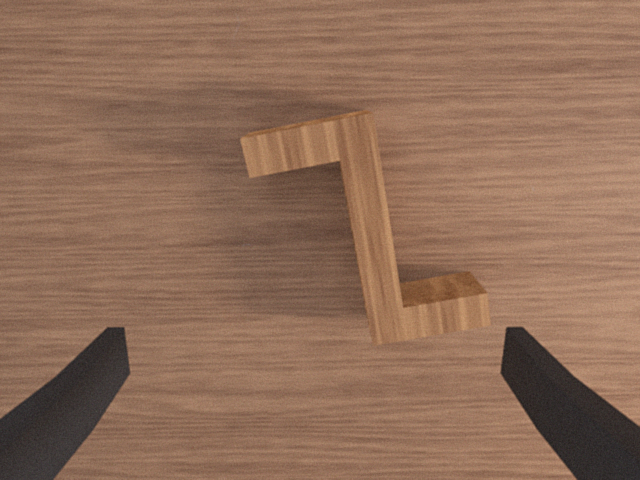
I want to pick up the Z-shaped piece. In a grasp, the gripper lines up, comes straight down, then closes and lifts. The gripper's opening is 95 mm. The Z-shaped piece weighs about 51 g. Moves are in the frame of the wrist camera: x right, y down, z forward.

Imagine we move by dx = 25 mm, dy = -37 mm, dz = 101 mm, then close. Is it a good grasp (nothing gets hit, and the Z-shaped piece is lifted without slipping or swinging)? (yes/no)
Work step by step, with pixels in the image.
Open fingertips: [267, 219] and [475, 220]
Their height above the table: 16 mm
Way in: clear.
The fingers overlap it by 12 mm from their tips.
Width at the pads: 18 mm
Once gripped, the pads press on it about 5° from head-on.
Weight: about 51 g
Center of mass: [369, 228], 5 mm horizontally from the middle of where it's gripped
The pads can hold that.
Answer: yes

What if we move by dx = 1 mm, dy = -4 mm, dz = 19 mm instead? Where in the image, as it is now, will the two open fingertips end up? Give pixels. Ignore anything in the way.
[155, 323] and [481, 323]

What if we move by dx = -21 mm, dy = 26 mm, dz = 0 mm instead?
[46, 452] and [422, 451]

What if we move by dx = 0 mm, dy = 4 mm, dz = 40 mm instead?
[174, 336] and [458, 336]

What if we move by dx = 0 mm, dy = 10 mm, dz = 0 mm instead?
[127, 391] and [502, 391]
